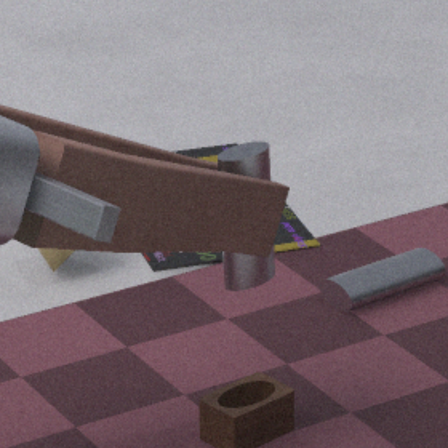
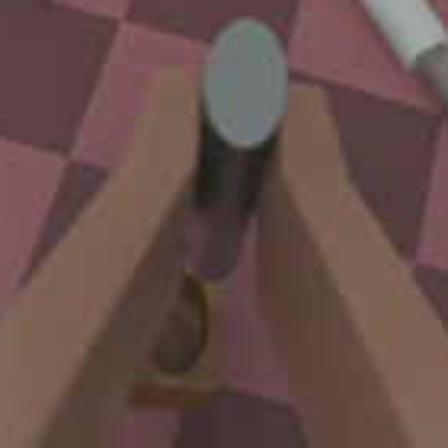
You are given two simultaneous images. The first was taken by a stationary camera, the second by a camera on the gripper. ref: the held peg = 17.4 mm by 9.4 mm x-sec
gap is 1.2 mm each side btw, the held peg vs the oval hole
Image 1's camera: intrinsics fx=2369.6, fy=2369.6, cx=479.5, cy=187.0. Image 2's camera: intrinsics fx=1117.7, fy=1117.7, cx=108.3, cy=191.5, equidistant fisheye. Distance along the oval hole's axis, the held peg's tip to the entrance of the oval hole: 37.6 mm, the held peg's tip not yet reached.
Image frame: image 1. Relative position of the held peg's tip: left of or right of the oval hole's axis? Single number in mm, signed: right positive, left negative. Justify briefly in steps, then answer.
Bottom at (250, 279), oval hole at (246, 394)
Gap along the axis ≈ 37.6 mm
Pushed straight in, it lands at (251, 395)
Its miss has a component of 4.1 px right
Scale that way ≈ 3.45 px/mm
Offset = 4.1 / 3.45 = 1.2 mm
Final answer: 1.2
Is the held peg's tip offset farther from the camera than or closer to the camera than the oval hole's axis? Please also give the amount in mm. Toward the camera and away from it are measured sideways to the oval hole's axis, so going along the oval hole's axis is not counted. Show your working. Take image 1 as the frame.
Image 1: bottom at (250, 279), oval hole at (246, 394)
Image 2: bottom at (213, 228), oval hole at (176, 322)
Let g be the gap along the axis, d the offset away from image 1's camera, and s the offset to the right in image 1
s ≈ 1.2 mm
In image 1 it looks 32.4 mm out along the axis: 0.87 g + 0.49 d = 32.4
In image 2 it looks 1.5 mm across the axis (right is positive): -0.85 d + 0.53 s = 1.5
Solving: g = 37.8 mm, d = -1.0 mm
Final answer: Closer, 1.0 mm
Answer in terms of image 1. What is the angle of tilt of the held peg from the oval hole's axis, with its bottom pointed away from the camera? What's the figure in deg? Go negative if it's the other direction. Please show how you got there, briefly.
Bottom at (250, 279)
30 mm back along its center line: (245, 183)
If it were straight, that would be at (249, 183)
The difference has a component of 0.6 px farther from the camera
At about 1.45 px/mm, that's 0.6 / 1.45 = 0.4 mm
Its upper end leans asin(0.4 / 30) = 1° that way, so its bottom points closer to the camera
Final answer: -1
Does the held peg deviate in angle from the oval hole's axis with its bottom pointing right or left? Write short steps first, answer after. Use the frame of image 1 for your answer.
Bottom at (250, 279)
30 mm back along its center line: (245, 183)
If it were straight, that would be at (249, 183)
The difference has a component of 4.1 px left
At about 3.59 px/mm, that's 4.1 / 3.59 = 1.1 mm
Its upper end leans asin(1.1 / 30) = 2° that way, so its bottom points right
Final answer: Right
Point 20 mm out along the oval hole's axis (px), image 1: (246, 333)
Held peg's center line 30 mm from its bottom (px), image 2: (236, 123)
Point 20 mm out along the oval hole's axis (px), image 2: (189, 277)
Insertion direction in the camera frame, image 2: [-0.05, 0.47, 0.88]
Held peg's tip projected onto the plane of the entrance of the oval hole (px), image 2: (185, 322)
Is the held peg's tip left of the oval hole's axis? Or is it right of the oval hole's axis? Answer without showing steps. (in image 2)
Right
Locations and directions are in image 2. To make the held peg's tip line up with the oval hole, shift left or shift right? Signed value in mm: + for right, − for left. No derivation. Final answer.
-1.5
